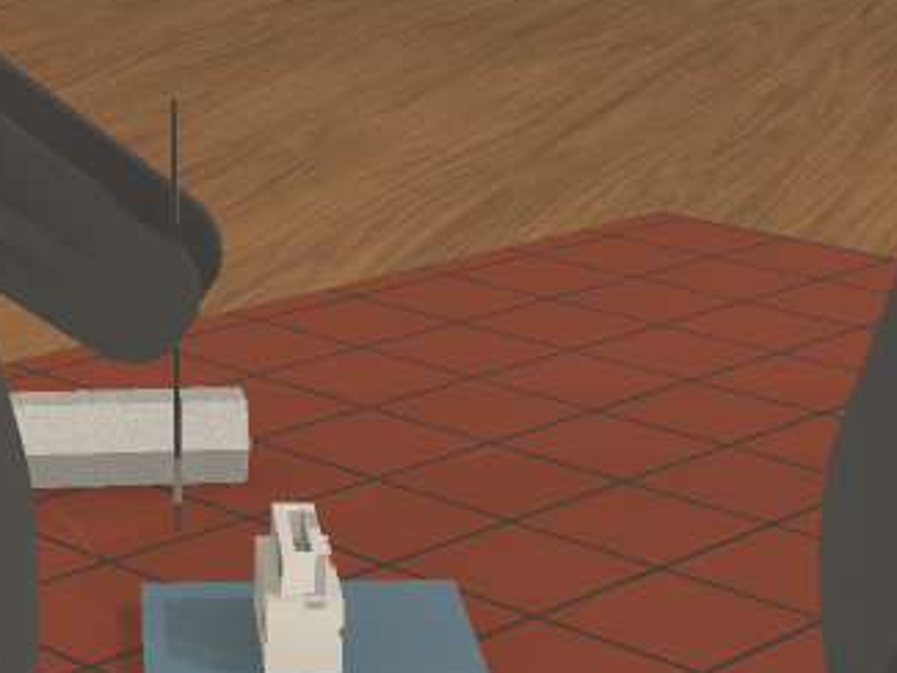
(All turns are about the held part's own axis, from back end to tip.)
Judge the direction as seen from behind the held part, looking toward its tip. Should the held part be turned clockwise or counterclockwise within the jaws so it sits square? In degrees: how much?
8 degrees clockwise
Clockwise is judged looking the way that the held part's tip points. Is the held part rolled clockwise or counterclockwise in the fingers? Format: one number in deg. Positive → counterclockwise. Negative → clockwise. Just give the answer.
+8
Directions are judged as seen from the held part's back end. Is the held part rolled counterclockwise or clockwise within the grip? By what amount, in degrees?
8 degrees counterclockwise
